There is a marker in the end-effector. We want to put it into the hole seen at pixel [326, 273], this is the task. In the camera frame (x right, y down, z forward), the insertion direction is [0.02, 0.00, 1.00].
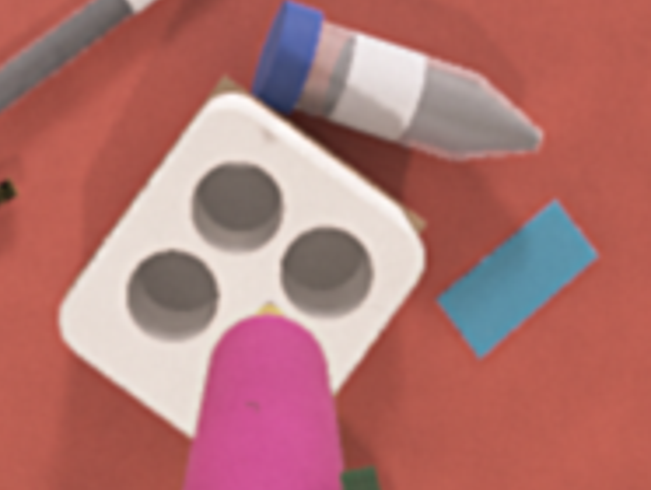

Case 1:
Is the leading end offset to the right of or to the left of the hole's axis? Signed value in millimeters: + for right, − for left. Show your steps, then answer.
Leading end at (269, 305), hole at (326, 273)
Gap along the axis ≈ 42.0 mm
Pushed straight in, it lands at (269, 257)
Its miss has a component of 56.5 px left
Scale that way ≈ 4.49 px/mm
Offset = 56.5 / 4.49 = 12.6 mm
Answer: -12.6
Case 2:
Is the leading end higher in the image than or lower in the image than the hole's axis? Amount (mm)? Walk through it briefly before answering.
Leading end at (269, 305), hole at (326, 273)
Gap along the axis ≈ 42.0 mm
Pushed straight in, it lands at (269, 257)
Its miss has a component of 15.8 px toward the top of the picture
Scale that way ≈ 4.49 px/mm
Offset = 15.8 / 4.49 = 3.5 mm
Answer: 3.5 mm higher
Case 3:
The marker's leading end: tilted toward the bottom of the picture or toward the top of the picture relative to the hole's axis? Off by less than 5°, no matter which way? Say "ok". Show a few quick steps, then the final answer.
Leading end at (269, 305)
50 mm back along its center line: (267, 396)
If it were straight, that would be at (269, 396)
The difference has a component of 0.4 px toward the bottom of the picture
At about 6.99 px/mm, that's 0.4 / 6.99 = 0.1 mm
Its tail end leans asin(0.1 / 50) = 0° that way
Answer: ok
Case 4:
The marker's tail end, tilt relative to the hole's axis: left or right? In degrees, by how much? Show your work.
Leading end at (269, 305)
50 mm back along its center line: (267, 396)
If it were straight, that would be at (269, 396)
The difference has a component of 2.3 px left
At about 6.99 px/mm, that's 2.3 / 6.99 = 0.3 mm
Its tail end leans asin(0.3 / 50) = 0° that way
Answer: 0°
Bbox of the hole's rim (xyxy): [279, 225, 373, 320]
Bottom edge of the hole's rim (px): (326, 320)
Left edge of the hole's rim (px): (279, 272)
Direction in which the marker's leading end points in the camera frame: [0.03, 0.00, 1.00]
